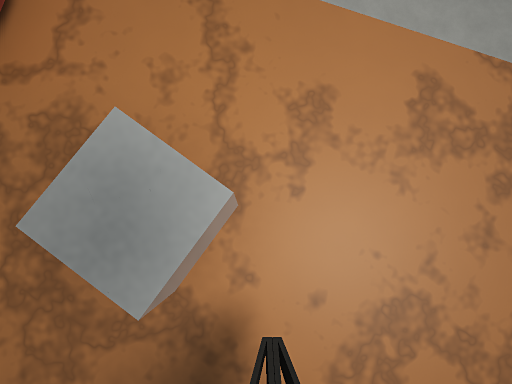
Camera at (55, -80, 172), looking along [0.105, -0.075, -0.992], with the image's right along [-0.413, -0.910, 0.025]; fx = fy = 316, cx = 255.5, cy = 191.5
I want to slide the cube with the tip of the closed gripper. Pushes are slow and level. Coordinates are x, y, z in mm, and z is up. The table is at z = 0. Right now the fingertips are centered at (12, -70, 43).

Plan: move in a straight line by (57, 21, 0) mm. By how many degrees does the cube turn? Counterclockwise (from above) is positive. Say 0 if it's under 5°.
0
